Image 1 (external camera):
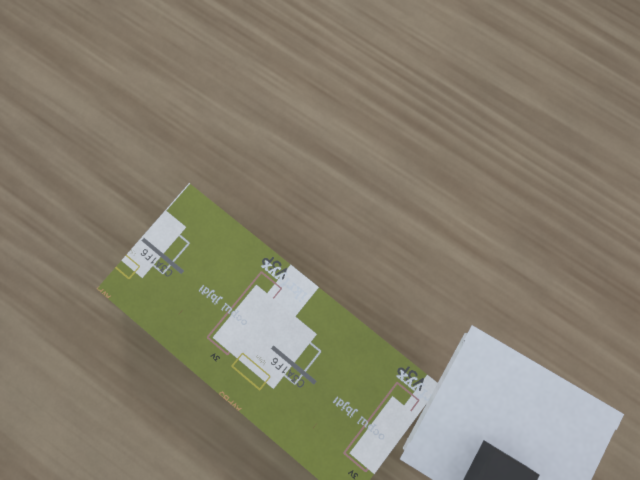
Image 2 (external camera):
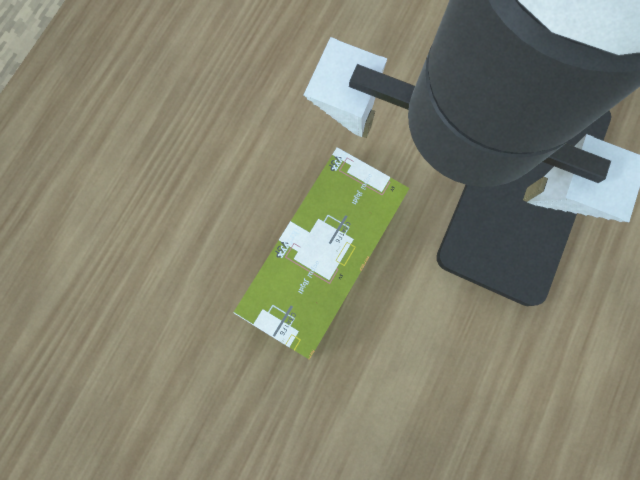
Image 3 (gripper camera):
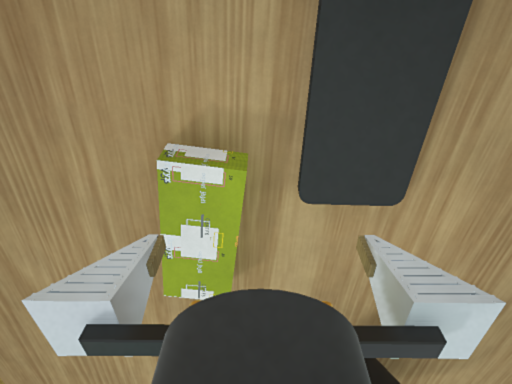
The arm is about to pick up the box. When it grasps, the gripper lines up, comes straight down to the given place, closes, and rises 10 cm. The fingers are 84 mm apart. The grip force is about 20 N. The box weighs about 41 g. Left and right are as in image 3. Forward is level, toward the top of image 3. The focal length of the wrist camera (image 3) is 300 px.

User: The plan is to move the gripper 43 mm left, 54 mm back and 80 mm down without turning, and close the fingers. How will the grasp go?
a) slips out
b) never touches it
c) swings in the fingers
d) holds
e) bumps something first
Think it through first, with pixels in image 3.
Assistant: Open fingertips: [148, 223] and [258, 223]
Their height above the table: 4 mm
Way in: clear.
The fingers overlap it by 21 mm from their tips.
Width at the pads: 54 mm
Once gripped, the pads press on it about 10° from head-on.
Weight: about 41 g
Center of mass: [202, 231], 1 mm horizontally from the middle of where it's gripped
The pads can hold that.
Answer: d
